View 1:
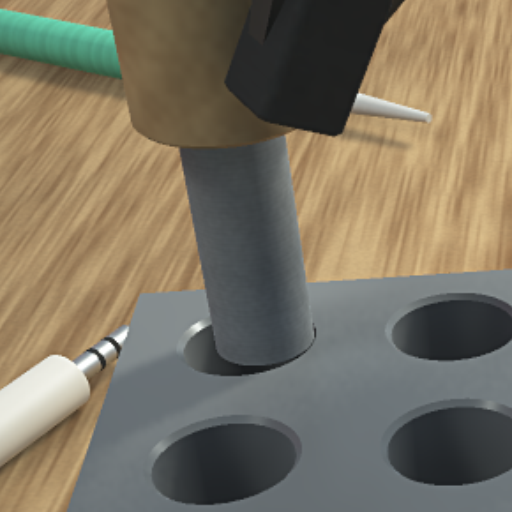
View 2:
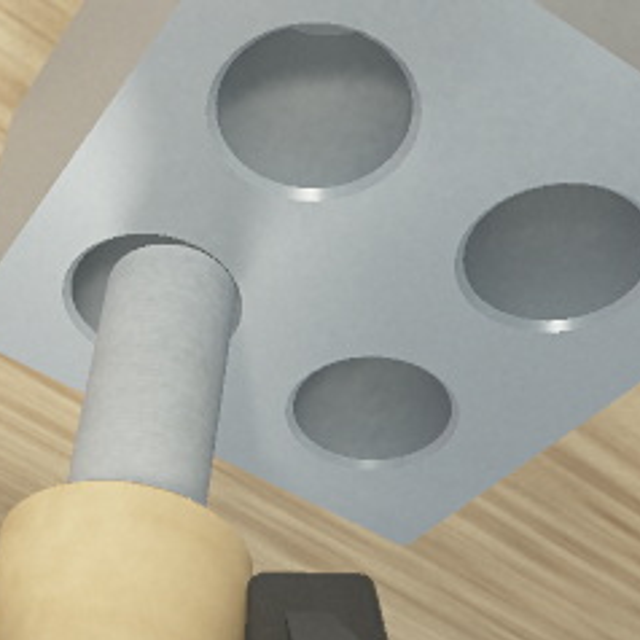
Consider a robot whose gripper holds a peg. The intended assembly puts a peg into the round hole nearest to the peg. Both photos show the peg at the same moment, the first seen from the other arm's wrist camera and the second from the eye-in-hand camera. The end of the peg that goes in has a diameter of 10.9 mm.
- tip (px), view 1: x=265, y=340
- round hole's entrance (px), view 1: x=247, y=339
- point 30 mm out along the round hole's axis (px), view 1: x=203, y=89
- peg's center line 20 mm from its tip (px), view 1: x=238, y=178
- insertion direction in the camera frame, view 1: [0.02, 0.85, 0.53]
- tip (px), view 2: x=171, y=293
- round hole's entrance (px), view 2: x=151, y=303
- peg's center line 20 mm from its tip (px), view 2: x=139, y=479
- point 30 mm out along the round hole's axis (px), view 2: x=98, y=592
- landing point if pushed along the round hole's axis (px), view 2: x=171, y=291
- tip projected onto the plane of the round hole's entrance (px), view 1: x=265, y=341

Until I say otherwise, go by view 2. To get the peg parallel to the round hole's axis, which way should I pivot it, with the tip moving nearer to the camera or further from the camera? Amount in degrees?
0.0 degrees

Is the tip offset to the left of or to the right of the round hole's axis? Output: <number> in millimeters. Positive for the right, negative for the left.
2

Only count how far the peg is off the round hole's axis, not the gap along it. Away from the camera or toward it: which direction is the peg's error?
Toward the camera.

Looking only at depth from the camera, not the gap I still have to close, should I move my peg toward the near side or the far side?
Toward the far side.

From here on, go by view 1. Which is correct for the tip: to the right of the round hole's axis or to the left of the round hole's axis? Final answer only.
right

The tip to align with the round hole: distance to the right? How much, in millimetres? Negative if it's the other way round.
-2
